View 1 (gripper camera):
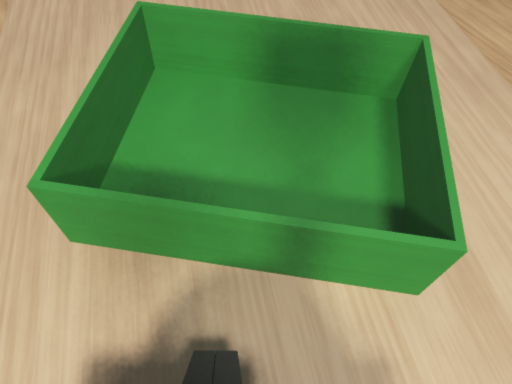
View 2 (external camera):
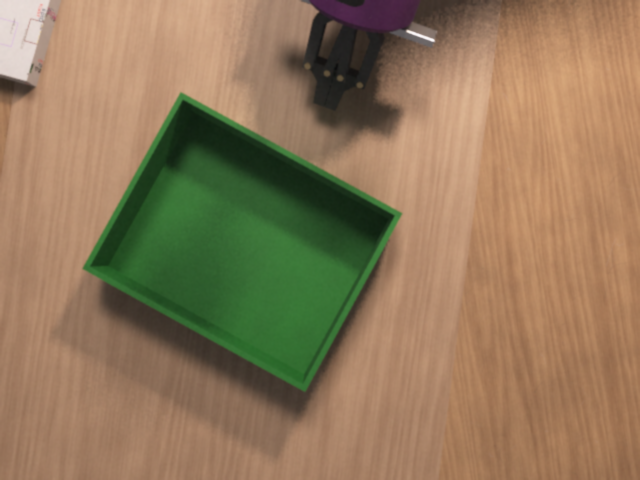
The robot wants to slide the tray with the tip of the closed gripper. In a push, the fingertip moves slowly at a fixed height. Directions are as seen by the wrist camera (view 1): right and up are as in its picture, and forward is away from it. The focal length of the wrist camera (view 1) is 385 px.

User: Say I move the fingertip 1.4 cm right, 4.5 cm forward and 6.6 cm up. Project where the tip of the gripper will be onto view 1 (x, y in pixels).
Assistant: [251, 198]

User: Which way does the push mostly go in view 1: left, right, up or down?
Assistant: up

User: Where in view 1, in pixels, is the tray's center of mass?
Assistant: [261, 141]

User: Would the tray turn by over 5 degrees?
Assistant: No.
